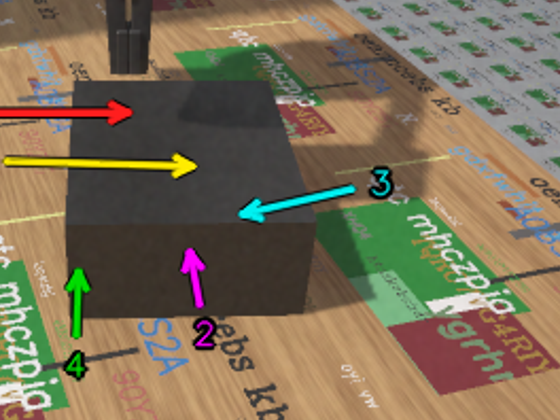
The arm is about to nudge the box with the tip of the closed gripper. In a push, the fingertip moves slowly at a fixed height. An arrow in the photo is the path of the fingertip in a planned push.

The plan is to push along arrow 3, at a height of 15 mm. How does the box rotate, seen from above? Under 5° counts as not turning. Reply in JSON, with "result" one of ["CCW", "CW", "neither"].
{"result": "CW"}
